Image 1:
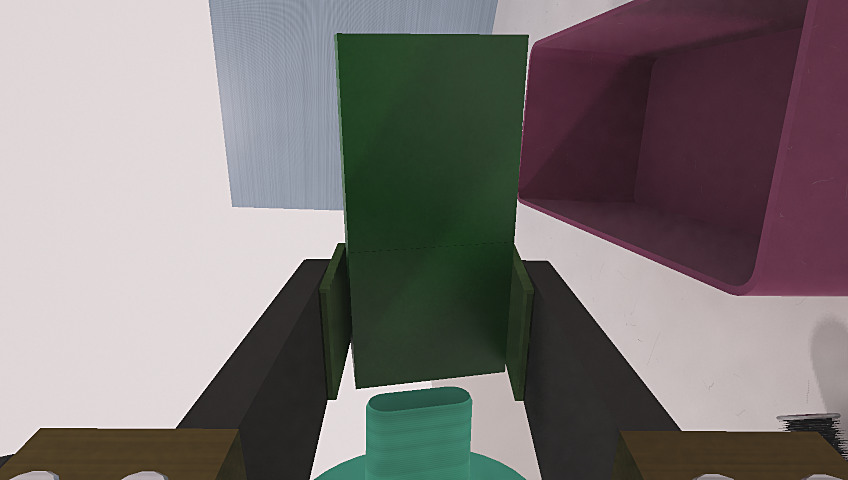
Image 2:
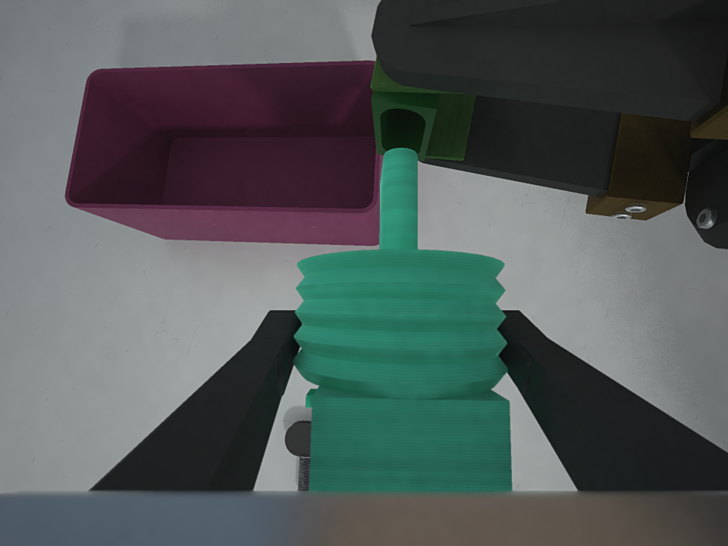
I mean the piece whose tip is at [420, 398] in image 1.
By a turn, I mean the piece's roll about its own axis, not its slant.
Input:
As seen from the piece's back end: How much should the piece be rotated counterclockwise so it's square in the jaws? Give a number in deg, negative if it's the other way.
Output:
0
